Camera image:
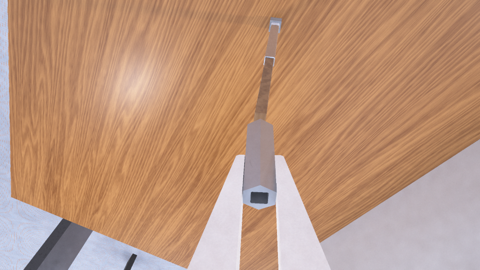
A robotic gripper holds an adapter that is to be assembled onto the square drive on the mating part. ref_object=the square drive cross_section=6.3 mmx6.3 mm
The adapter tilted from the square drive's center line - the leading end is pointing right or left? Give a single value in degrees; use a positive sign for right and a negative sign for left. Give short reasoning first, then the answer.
Leading end at (259, 130)
30 mm back along its center line: (259, 174)
If it were straight, that would be at (253, 172)
The difference has a component of 6.4 px right
At about 2.41 px/mm, that's 6.4 / 2.41 = 2.7 mm
Its back end leans asin(2.7 / 30) = 5° that way, so its leading end points left
=> -5
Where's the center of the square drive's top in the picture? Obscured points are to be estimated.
(259, 118)
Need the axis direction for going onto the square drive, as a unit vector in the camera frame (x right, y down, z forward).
[0.15, -0.60, 0.78]
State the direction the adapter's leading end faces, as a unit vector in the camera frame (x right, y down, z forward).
[0.06, -0.62, 0.78]
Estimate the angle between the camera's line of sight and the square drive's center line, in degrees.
34°
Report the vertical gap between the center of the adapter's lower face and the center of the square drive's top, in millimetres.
11.7 mm
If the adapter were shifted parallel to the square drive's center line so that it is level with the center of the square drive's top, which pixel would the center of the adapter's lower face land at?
(261, 117)
